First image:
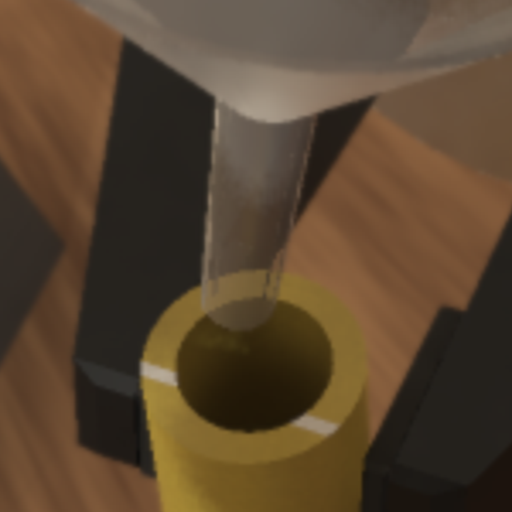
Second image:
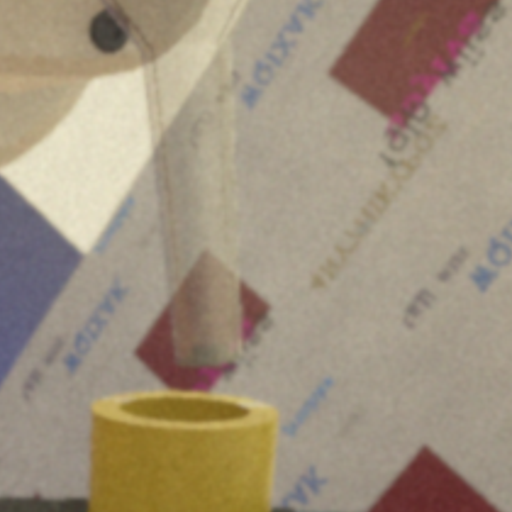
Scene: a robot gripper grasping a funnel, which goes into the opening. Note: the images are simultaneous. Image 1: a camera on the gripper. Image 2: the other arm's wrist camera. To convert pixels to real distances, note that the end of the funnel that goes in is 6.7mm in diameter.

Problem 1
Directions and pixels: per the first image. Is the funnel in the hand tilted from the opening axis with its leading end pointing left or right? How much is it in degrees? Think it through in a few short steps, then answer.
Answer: Leading end at (238, 297)
30 mm back along its center line: (281, 15)
If it were straight, that would be at (207, 11)
The difference has a component of 72.4 px right
At about 16.15 px/mm, that's 72.4 / 16.15 = 4.5 mm
Its tail end leans asin(4.5 / 30) = 9° that way, so its leading end points left
Final answer: 9° left
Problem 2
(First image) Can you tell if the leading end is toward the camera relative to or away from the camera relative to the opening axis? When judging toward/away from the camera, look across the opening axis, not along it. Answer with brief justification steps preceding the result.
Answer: The first image: leading end at (238, 297), opening at (254, 363)
The second image: leading end at (208, 358), opening at (184, 409)
Let g be the gap along the axis, d the offset away from the first image's camera, and s the offset to the right in the first image
s ≈ -0.7 mm
In the first image it looks 4.7 mm out along the axis: 0.56 g + 0.83 d = 4.7
In the second image it looks 4.2 mm out along the axis: 0.98 g - 0.17 d - 0.09 s = 4.2
Solving: g = 4.7 mm, d = 2.5 mm
Final answer: away
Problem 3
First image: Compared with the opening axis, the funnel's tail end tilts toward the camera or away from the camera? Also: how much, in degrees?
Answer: 1° toward
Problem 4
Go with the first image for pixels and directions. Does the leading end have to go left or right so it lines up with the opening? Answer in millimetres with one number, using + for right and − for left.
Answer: 0.7
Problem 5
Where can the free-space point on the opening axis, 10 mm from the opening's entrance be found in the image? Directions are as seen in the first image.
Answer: (246, 280)
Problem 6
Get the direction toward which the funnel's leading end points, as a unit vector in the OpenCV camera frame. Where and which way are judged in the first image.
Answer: [-0.15, 0.73, 0.67]
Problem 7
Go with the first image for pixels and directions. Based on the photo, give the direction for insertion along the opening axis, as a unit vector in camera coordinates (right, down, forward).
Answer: [0.00, 0.74, 0.67]
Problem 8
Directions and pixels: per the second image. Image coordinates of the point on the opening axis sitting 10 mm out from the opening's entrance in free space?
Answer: (191, 289)
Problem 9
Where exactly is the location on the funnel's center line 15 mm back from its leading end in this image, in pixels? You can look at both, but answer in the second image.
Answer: (194, 168)
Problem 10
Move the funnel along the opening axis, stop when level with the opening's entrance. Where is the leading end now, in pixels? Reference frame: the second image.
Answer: (205, 414)
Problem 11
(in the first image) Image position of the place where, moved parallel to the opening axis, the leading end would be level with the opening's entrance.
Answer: (242, 335)
